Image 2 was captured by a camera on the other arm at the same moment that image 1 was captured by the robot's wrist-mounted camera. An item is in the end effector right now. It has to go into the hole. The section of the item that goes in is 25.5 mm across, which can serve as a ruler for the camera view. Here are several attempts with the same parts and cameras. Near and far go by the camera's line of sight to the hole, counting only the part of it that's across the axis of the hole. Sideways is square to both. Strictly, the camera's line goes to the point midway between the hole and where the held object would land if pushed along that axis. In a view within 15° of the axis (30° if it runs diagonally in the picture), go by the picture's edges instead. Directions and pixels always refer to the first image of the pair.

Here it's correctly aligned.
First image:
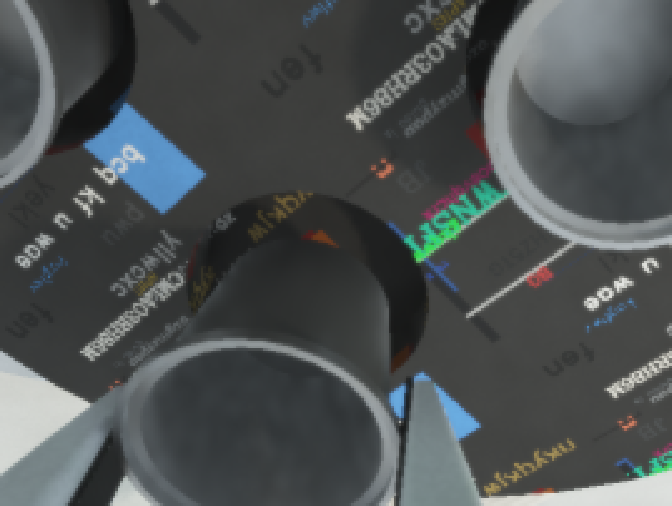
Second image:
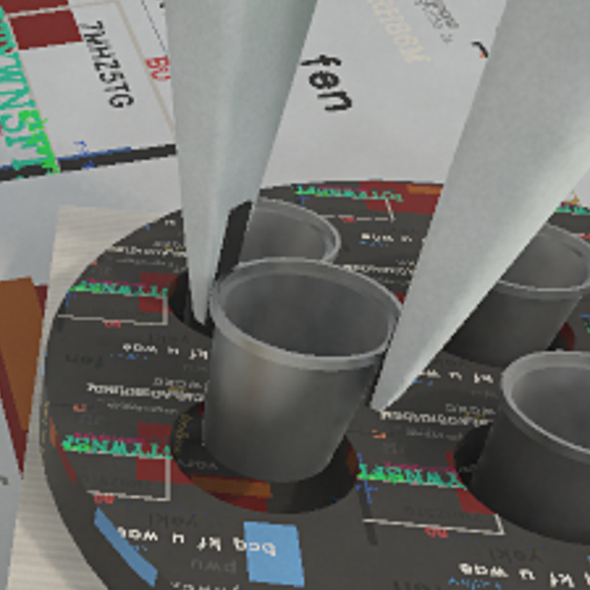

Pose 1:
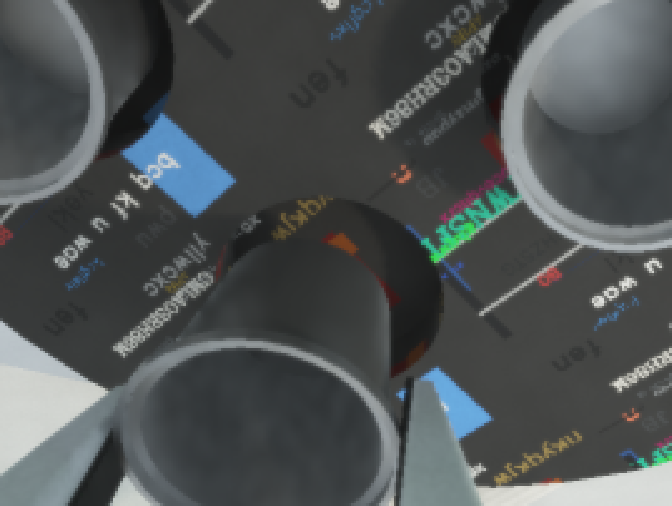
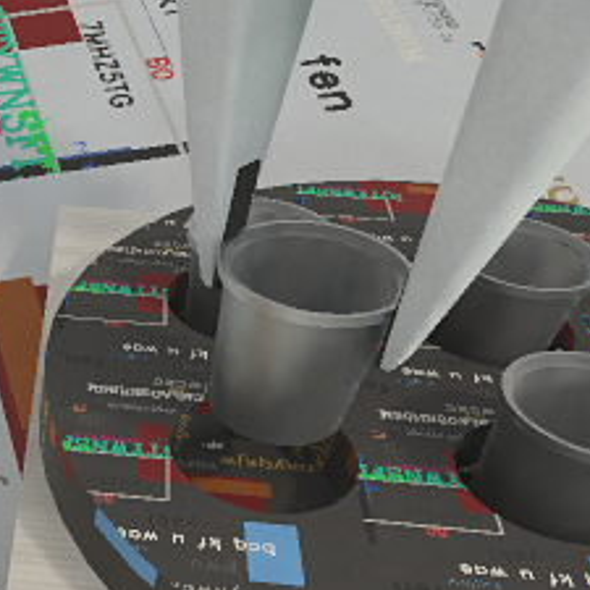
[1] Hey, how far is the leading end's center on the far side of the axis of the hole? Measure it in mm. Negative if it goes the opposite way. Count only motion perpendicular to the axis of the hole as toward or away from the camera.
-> -2
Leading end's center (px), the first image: (305, 312)
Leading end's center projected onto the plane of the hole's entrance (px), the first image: (314, 283)

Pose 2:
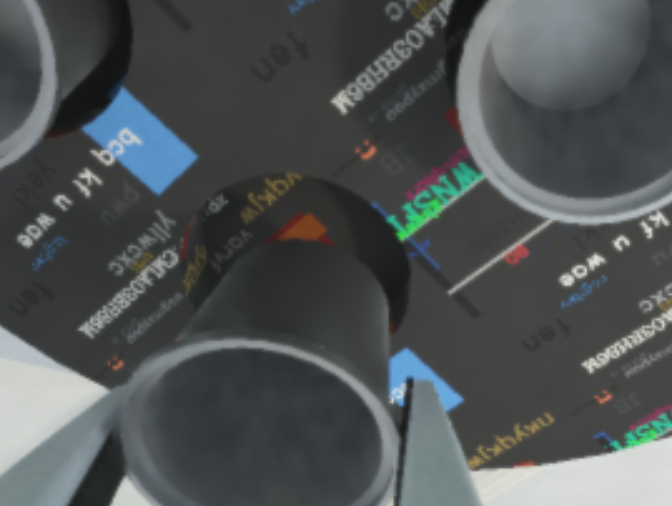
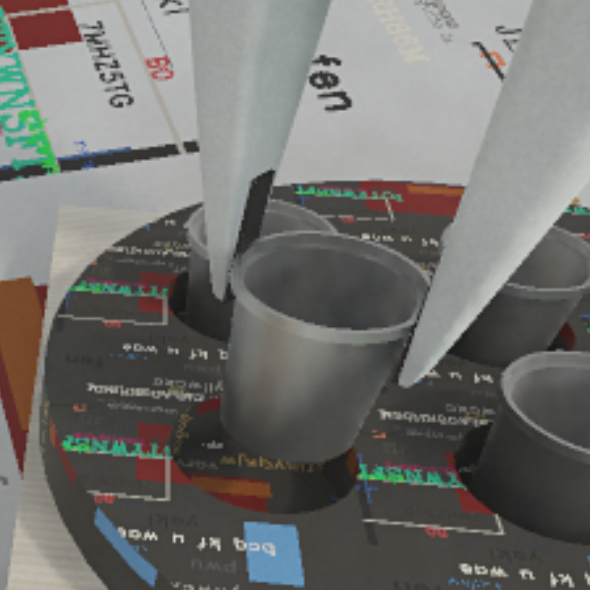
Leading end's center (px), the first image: (305, 312)
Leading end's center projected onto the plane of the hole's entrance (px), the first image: (315, 280)
